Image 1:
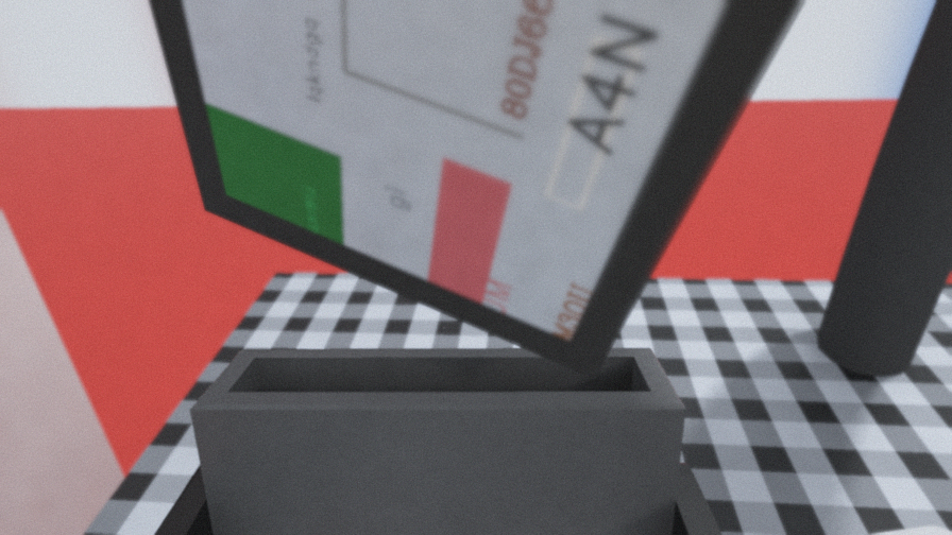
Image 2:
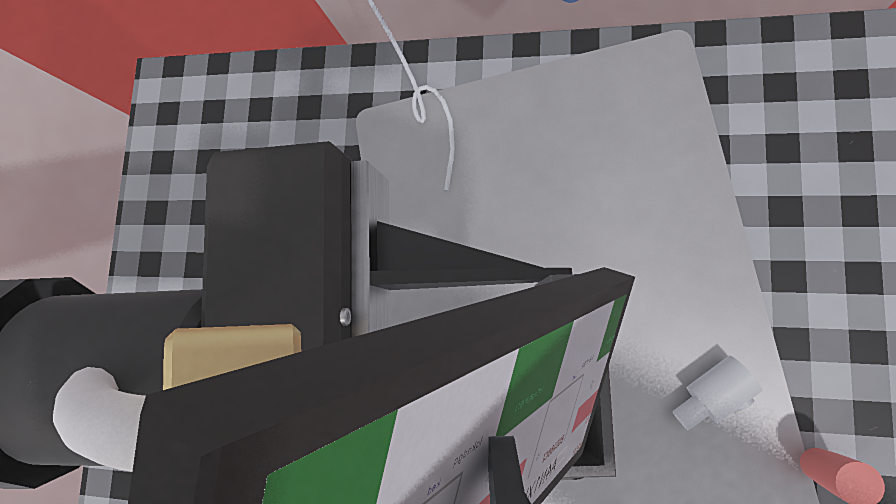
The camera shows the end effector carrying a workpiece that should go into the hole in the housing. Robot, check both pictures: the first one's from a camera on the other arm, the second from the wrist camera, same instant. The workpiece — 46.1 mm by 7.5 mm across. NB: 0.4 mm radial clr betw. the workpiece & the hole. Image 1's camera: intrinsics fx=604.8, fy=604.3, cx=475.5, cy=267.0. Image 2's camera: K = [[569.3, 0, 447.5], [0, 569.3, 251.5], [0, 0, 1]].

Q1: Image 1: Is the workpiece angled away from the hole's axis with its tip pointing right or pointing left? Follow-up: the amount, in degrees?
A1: Left, 6°
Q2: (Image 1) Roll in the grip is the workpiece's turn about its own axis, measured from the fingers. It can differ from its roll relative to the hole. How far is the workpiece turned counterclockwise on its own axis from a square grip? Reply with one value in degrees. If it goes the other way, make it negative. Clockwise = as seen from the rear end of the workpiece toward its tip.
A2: -17
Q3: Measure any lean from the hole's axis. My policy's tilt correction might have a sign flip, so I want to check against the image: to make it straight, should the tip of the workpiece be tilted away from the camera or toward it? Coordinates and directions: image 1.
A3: The tip should be tilted toward the camera.
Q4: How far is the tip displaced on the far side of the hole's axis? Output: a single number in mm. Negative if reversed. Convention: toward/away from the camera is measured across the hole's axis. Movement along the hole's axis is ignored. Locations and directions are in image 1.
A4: 0
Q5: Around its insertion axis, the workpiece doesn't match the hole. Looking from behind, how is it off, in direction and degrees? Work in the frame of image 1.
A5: Clockwise by 20°
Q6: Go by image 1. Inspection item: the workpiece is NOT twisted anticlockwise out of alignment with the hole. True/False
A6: True
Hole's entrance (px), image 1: [440, 373]
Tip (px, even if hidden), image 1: [404, 271]
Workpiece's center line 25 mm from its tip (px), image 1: [420, 68]
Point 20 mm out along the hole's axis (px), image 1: [434, 206]
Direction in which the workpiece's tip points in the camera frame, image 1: [-0.14, 0.65, 0.75]
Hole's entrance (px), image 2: [582, 373]
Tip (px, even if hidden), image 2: [593, 361]
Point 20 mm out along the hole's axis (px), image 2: [602, 378]
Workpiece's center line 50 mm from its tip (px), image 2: [511, 426]
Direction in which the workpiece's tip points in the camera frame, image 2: [0.50, -0.05, 0.87]
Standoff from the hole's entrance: 13 mm
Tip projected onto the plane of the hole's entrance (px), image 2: [582, 359]
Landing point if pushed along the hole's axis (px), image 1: [409, 373]
